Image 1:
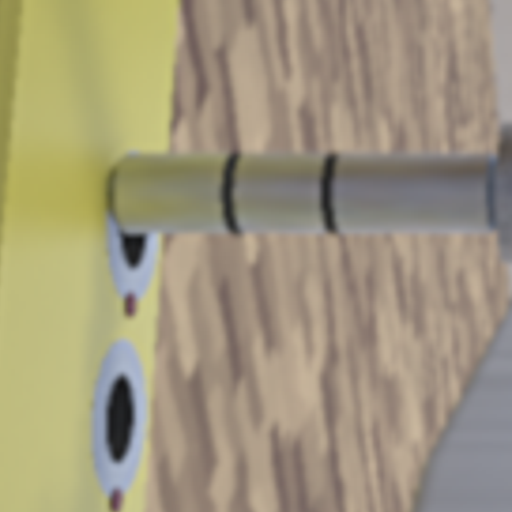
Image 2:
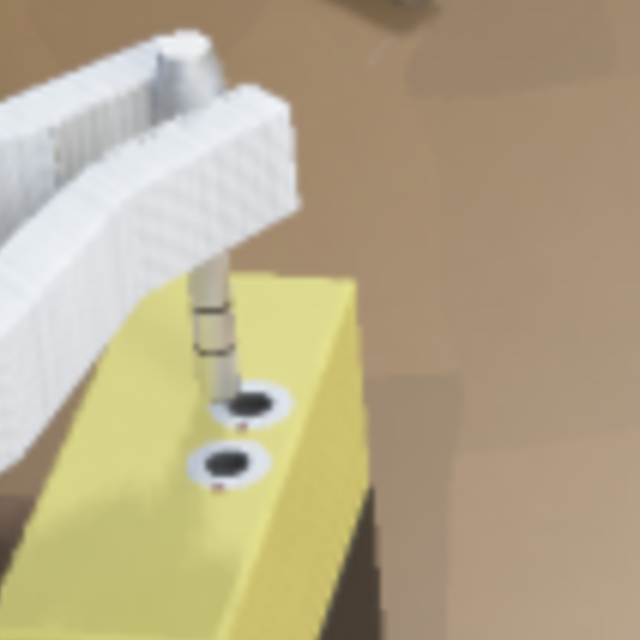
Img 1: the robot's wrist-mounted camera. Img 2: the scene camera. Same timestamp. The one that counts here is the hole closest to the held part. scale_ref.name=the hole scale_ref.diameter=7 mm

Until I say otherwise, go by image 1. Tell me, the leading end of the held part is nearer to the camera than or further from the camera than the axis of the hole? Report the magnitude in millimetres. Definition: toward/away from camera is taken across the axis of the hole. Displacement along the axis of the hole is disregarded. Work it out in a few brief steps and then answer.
Image 1: tip at x=116, y=193, hole at x=133, y=226
Image 2: tip at x=220, y=395, hole at x=250, y=404
Let g be the gap along the axis, d the offset away from image 1's camera, and s the offset downward in image 1
s ≈ -2.7 mm
In image 1 it looks -1.3 mm out along the axis: 0.95 g + 0.32 d = -1.3
In image 2 it looks -4.3 mm across the axis (right is positive): 1.0 d - 0.07 s = -4.3
Solving: g = 0.1 mm, d = -4.5 mm
Answer: nearer, 4.5 mm
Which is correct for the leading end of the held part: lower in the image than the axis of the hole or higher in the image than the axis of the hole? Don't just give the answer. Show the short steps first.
Tip at x=116, y=193, hole at x=133, y=226
Gap along the axis ≈ 0.2 mm
Pushed straight in, it lands at x=114, y=193
Its miss has a component of 33.7 px toward the top of the picture
Scale that way ≈ 12.69 px/mm
Offset = 33.7 / 12.69 = 2.7 mm
Answer: higher
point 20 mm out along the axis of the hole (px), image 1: x=383, y=225
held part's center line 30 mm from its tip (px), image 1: x=503, y=193
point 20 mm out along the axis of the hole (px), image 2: x=240, y=291
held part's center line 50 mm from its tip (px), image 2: x=190, y=106
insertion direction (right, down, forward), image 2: [0.06, 0.83, 0.55]
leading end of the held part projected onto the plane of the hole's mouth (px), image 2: x=220, y=396
